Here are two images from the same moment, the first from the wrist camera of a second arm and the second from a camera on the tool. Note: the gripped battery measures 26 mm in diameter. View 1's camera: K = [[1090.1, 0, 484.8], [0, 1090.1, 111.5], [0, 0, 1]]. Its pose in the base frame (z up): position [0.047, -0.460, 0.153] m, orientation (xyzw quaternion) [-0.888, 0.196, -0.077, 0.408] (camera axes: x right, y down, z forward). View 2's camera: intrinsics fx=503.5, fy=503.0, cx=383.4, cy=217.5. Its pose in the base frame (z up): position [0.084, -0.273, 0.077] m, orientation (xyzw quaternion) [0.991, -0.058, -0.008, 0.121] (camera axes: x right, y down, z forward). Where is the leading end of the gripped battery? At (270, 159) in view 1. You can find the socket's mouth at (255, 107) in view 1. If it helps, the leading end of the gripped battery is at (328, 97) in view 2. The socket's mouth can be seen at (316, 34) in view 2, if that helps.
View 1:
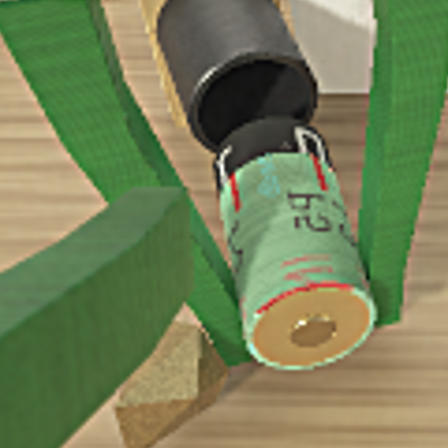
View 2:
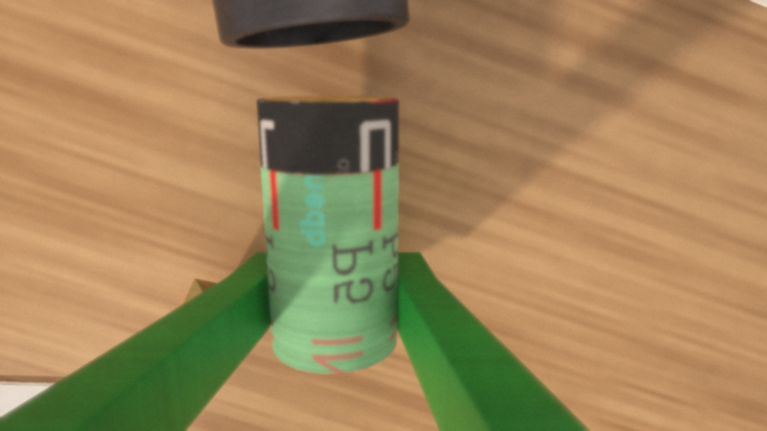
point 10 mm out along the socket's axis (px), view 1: (266, 133)
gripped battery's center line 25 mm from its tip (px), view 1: (289, 237)
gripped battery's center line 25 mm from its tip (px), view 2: (332, 227)
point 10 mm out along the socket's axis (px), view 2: (325, 96)
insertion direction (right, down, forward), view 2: [-0.12, -0.96, -0.24]
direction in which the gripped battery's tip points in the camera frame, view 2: [0.00, -0.96, -0.27]
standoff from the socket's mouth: 10.2 mm
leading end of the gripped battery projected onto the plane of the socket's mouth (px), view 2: (320, 40)
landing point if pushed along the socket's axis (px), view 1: (259, 132)
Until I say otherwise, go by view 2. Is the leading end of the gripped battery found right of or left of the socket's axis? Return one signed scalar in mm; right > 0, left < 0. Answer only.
0.5
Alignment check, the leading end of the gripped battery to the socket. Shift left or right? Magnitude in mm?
0.5 mm left
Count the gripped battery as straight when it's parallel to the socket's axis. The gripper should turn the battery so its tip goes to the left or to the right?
So the tip goes to the left.
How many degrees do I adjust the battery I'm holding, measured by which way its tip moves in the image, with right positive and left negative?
-7°
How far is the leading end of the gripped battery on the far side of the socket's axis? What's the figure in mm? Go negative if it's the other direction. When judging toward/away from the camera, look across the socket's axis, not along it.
7.8
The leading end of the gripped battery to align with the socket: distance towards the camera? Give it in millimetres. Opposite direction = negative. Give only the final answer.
7.8
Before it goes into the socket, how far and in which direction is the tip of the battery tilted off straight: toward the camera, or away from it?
2° toward the camera
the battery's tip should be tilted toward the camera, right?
no
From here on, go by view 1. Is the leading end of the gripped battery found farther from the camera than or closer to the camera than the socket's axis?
farther
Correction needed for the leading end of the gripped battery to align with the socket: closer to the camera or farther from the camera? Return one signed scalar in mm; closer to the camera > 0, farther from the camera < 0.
7.7
